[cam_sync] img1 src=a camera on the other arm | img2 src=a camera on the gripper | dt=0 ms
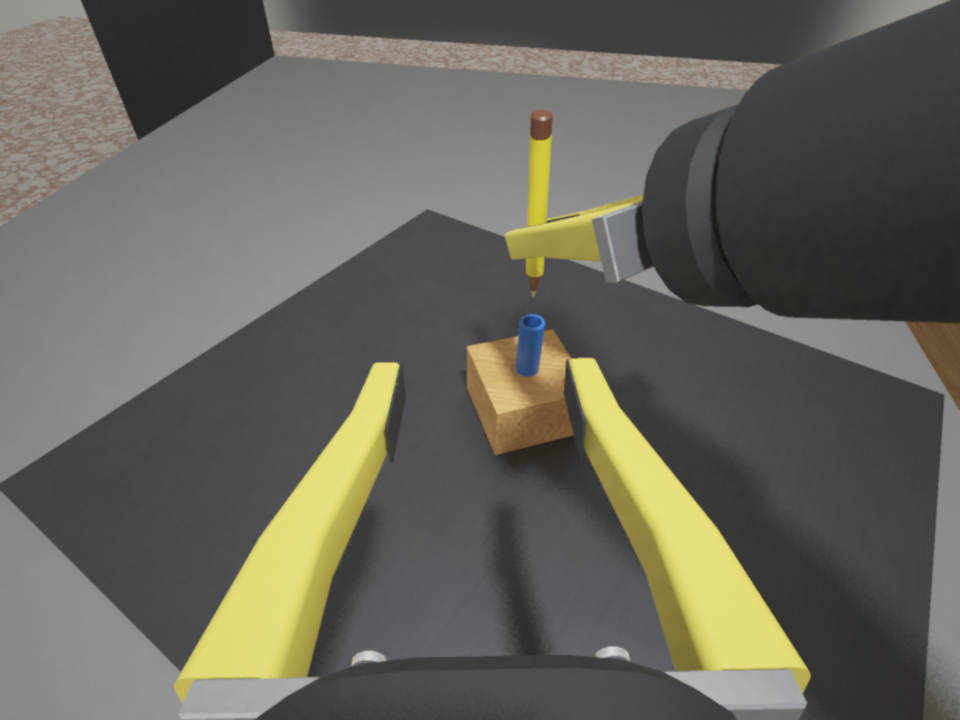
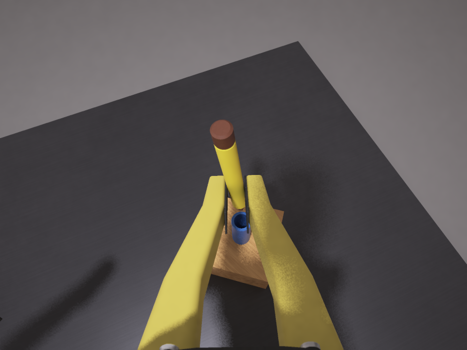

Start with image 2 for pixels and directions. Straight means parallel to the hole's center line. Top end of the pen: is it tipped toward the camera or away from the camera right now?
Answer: toward

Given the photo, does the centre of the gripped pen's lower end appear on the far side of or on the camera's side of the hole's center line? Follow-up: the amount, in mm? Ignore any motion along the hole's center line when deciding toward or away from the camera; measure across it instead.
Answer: Far side, 1 mm

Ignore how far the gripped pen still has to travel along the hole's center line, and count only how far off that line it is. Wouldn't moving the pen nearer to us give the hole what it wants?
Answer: Yes

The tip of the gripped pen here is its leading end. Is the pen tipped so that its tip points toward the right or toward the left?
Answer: Its tip points toward the right.

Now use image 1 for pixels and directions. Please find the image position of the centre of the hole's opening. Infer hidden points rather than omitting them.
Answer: (532, 321)

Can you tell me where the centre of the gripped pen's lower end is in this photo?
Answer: (533, 296)

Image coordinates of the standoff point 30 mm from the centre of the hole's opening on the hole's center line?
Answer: (537, 277)

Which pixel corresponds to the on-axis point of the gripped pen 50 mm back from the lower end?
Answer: (537, 216)

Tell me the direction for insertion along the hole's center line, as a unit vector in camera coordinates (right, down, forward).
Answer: [-0.02, 0.73, 0.69]

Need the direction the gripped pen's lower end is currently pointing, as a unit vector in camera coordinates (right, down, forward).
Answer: [0.04, 0.67, 0.74]

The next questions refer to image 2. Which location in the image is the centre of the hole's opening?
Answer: (241, 221)

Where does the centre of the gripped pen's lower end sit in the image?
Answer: (241, 210)

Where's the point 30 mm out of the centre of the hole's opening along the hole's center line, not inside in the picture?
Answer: (241, 205)

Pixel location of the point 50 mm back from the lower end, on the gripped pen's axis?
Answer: (234, 180)

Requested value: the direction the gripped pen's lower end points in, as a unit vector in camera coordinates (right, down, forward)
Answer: [0.10, 0.42, 0.90]

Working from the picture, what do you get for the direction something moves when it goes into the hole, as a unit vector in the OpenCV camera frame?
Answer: [0.02, 0.45, 0.89]

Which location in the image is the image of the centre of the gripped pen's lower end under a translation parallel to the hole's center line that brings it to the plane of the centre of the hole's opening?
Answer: (241, 219)

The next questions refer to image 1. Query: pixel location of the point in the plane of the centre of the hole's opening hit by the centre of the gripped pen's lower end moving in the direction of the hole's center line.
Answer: (530, 320)
